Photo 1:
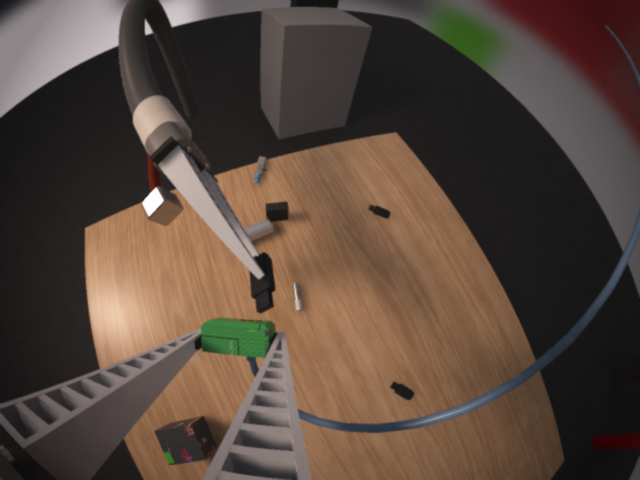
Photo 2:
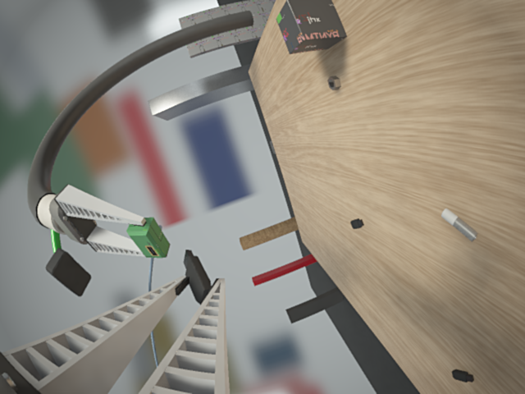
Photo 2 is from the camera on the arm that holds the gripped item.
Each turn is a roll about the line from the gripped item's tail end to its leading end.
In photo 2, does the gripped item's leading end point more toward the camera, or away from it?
away
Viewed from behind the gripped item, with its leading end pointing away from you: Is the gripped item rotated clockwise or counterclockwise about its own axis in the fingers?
clockwise
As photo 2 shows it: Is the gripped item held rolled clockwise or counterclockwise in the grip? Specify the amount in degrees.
clockwise, 22°
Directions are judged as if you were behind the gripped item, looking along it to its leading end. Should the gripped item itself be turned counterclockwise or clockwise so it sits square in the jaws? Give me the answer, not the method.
counterclockwise
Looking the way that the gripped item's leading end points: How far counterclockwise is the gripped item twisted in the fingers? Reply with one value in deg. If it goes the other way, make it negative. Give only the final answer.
-22
